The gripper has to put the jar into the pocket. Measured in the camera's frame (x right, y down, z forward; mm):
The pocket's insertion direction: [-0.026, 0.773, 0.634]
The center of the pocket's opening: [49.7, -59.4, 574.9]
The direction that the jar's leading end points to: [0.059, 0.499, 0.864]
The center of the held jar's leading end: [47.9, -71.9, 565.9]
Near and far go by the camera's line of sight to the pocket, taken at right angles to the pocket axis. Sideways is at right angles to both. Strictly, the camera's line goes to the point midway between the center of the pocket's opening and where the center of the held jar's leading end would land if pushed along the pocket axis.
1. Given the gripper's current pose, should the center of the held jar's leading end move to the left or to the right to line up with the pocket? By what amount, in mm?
Right, 2.2 mm
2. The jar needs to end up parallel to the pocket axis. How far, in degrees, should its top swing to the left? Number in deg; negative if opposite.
-2
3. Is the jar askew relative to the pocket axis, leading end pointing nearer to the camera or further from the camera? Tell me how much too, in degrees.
Further, 21 degrees
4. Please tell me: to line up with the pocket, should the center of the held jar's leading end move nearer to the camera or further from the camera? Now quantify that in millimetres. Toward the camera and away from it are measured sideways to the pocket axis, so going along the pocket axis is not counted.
Nearer, 0.8 mm
